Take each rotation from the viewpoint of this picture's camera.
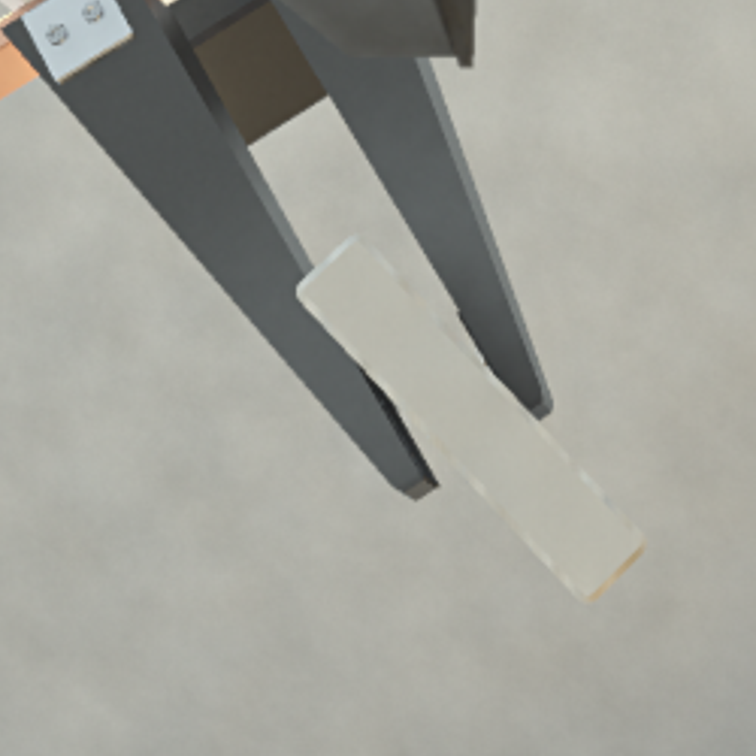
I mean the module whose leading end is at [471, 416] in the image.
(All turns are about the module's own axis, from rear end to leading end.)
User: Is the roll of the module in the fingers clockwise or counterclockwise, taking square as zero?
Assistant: Counterclockwise

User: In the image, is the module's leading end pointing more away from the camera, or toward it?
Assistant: Toward
